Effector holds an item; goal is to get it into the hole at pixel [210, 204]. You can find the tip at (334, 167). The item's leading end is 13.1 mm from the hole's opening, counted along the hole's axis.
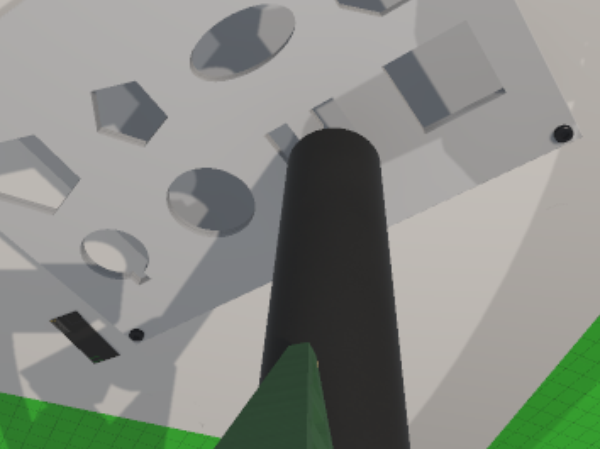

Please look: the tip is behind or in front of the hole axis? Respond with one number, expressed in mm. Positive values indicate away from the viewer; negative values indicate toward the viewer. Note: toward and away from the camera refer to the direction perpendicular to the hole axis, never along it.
-34.1

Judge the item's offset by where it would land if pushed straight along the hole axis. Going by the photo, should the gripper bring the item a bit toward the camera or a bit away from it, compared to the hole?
A bit away from the camera, 34.1 mm.
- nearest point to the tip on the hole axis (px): (204, 227)
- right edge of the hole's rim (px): (254, 210)
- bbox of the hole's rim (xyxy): [166, 168, 255, 237]
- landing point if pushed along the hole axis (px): (334, 145)
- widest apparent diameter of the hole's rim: 89 px
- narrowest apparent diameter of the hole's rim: 68 px
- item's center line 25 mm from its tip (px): (333, 217)
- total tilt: 0 degrees
